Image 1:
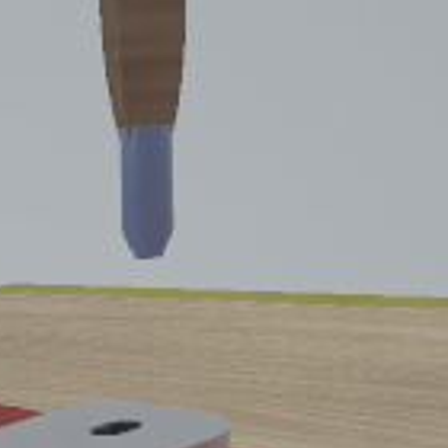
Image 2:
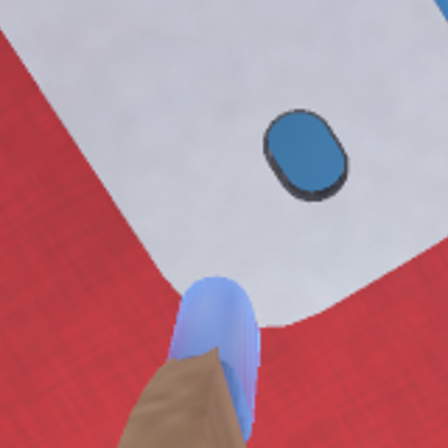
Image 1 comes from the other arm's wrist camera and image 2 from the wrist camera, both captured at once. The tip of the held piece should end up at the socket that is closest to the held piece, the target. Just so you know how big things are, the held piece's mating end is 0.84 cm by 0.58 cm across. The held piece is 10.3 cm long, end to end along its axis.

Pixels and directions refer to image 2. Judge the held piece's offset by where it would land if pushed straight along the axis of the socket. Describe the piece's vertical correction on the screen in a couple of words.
Move it up
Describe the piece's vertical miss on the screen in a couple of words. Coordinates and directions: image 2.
Too far down
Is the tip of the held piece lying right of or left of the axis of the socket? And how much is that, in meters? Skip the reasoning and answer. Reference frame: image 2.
left, 0.0061 m
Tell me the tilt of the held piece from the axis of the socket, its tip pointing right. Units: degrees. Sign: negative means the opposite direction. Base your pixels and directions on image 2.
-1
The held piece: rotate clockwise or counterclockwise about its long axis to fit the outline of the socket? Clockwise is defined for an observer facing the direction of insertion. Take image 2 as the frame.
counterclockwise
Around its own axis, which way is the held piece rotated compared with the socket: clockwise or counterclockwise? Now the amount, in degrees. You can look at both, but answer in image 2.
clockwise, 16°
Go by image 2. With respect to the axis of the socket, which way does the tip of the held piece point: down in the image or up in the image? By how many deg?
up, 3°
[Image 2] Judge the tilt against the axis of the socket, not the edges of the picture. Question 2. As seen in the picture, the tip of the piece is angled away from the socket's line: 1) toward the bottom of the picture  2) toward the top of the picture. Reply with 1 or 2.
2
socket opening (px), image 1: (115, 427)
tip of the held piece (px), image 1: (148, 257)
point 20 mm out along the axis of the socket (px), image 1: (106, 311)
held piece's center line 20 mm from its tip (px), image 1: (145, 126)
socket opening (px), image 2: (305, 156)
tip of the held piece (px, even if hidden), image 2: (223, 306)
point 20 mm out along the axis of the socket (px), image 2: (302, 206)
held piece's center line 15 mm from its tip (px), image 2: (211, 379)
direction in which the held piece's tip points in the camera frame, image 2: [0.19, -0.20, 0.96]
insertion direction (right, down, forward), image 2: [0.21, -0.15, 0.97]
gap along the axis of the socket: 0.0288 m
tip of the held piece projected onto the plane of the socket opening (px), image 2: (242, 217)
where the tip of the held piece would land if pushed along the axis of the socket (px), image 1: (161, 431)
